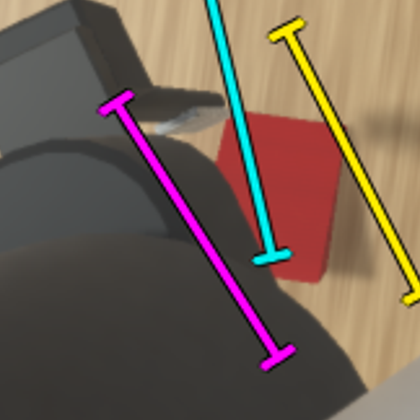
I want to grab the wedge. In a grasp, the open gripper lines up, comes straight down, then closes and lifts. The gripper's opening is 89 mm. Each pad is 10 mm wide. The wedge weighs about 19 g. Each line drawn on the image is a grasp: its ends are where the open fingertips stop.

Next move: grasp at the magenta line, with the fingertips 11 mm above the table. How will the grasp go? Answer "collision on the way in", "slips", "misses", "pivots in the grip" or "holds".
slips
